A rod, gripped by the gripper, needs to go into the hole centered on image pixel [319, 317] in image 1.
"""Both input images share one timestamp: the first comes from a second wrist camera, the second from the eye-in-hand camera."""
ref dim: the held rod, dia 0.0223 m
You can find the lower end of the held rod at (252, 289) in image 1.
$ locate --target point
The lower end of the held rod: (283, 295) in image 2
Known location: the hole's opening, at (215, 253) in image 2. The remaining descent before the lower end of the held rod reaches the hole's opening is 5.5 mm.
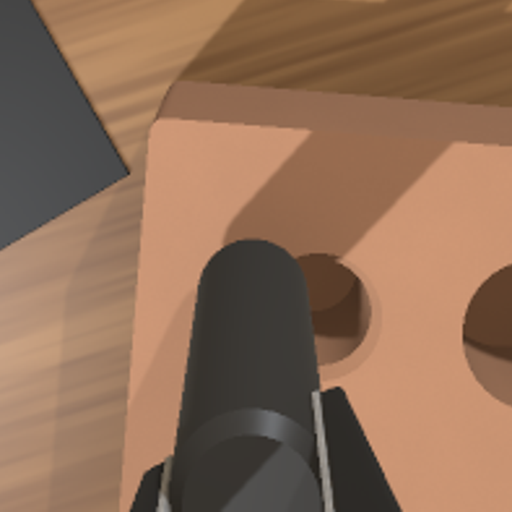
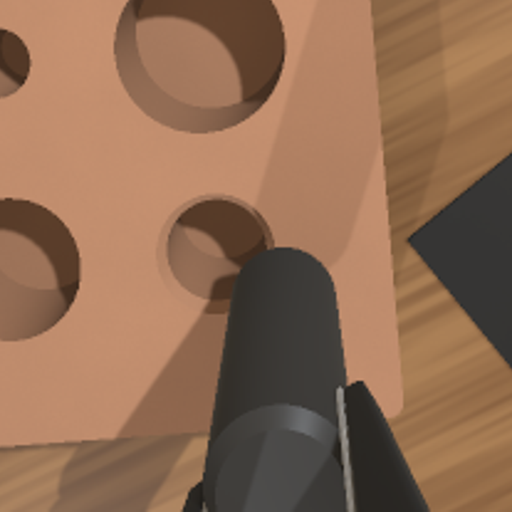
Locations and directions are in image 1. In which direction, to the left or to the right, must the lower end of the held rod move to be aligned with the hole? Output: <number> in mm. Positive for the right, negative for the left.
13.3
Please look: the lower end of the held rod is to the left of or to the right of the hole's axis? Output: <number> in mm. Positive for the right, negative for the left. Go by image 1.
-13.3
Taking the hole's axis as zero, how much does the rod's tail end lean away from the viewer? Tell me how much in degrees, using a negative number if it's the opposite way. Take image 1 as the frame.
0
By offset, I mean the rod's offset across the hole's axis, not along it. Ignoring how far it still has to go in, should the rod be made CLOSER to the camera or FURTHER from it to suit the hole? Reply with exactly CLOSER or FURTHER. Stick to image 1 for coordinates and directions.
FURTHER
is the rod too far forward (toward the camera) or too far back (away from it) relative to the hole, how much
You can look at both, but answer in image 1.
too far forward, 9.6 mm
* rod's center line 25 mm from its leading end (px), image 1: (252, 367)
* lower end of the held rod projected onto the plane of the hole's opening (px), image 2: (284, 282)
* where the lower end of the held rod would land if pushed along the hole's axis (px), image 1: (252, 275)
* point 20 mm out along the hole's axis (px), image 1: (328, 378)
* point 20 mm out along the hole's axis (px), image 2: (205, 301)
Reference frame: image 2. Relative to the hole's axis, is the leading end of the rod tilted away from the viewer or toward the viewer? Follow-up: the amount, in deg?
0°
